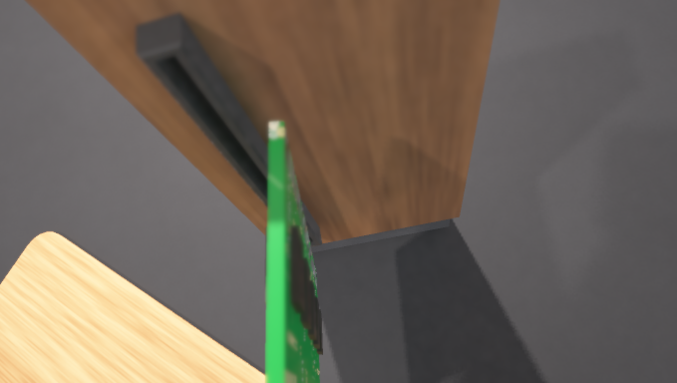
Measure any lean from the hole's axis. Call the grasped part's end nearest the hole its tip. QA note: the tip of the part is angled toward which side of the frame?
Right
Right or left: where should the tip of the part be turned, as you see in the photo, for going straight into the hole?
left
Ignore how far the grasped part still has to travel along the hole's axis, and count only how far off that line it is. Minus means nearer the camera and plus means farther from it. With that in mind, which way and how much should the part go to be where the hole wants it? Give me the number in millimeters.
-9 mm
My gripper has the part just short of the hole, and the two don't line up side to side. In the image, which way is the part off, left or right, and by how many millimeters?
Right, 5 mm
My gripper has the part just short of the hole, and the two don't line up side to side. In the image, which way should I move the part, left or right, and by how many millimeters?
Left, 5 mm
